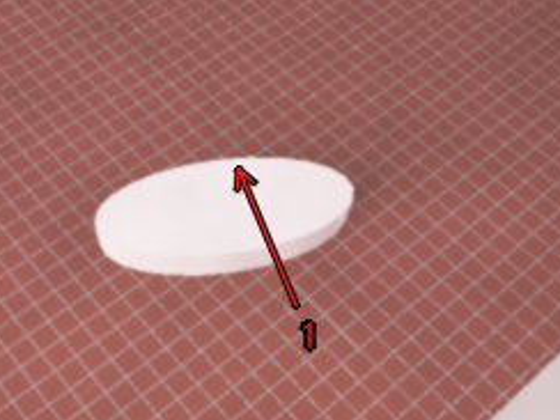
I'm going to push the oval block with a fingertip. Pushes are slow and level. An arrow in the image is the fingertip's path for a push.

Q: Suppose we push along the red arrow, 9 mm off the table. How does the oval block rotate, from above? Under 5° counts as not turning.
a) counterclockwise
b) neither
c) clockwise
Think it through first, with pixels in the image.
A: The push goes from (296, 306) to (238, 169).
In the image, it goes mostly up.
The center of mass is at (225, 215).
The push's line passes right of the center of mass.
Pushing up, right of the center of mass, turns it counterclockwise.
Answer: a
